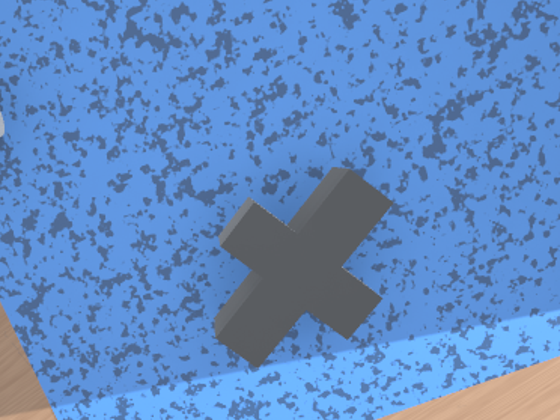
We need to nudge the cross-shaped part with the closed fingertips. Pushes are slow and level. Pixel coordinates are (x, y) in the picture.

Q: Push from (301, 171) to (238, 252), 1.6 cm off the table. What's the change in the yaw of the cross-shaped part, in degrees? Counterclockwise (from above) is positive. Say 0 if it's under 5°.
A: 35
